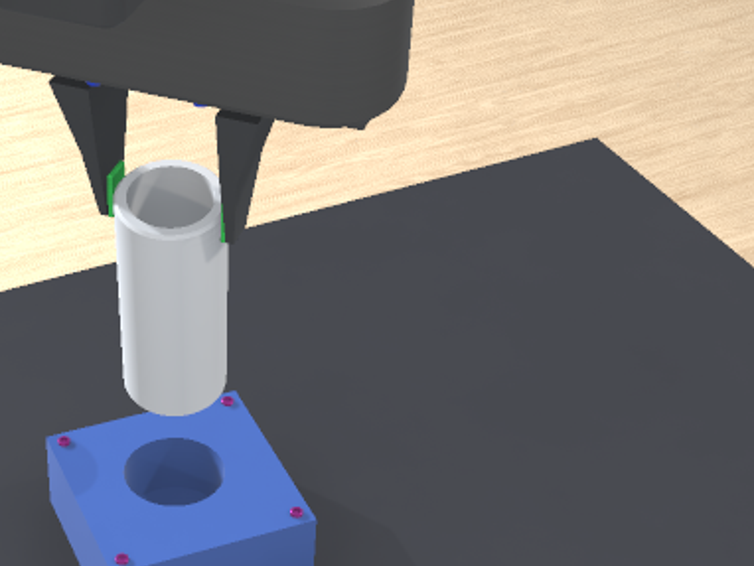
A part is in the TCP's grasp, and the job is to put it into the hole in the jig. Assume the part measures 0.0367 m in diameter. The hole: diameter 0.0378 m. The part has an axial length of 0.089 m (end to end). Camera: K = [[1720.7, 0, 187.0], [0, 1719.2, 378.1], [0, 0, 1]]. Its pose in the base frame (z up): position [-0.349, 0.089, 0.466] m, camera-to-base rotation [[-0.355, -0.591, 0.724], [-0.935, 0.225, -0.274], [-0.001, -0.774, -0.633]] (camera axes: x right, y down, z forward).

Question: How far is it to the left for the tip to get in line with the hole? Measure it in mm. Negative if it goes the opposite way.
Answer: 0.5

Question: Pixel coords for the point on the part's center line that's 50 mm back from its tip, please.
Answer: x=172, y=280

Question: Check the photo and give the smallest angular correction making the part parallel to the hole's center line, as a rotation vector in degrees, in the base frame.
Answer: [4, 10, 0]

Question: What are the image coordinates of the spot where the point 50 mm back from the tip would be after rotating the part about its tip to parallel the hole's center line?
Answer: x=174, y=261

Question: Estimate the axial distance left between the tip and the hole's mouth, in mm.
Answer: 44.6 mm

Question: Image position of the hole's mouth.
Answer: x=174, y=471

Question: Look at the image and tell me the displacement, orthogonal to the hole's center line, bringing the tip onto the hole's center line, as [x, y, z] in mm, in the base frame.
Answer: [-1.1, 1.0, 0.0]

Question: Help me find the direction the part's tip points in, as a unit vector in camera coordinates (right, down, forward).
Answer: [0.01, 0.64, 0.77]

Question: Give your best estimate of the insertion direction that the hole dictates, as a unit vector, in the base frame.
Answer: [0.00, 0.00, -1.00]

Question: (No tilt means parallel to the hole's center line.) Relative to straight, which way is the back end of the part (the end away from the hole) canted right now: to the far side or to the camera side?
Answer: Camera side

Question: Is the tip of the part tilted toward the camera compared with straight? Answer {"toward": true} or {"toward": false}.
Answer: {"toward": false}

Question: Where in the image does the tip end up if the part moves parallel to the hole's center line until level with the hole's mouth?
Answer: x=175, y=468

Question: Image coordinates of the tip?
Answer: x=175, y=376

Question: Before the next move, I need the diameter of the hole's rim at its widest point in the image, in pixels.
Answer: 101 px

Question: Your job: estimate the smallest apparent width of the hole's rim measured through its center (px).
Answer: 68 px
